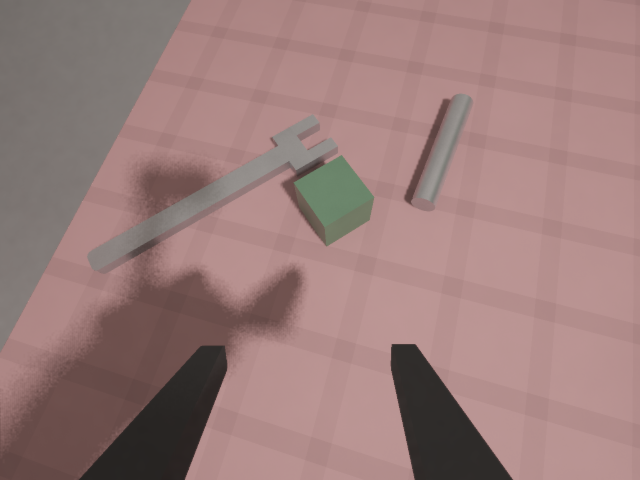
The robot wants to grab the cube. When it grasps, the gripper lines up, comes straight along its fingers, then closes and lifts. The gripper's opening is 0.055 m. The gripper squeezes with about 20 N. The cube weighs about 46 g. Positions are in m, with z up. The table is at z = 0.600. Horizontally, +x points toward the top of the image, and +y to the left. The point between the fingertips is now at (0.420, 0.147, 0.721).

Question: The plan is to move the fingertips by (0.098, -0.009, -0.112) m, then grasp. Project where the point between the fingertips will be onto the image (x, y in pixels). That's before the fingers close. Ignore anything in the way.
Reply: (333, 217)

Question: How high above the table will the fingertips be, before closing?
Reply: 0.009 m

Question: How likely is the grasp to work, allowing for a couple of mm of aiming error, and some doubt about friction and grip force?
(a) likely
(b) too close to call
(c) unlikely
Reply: b
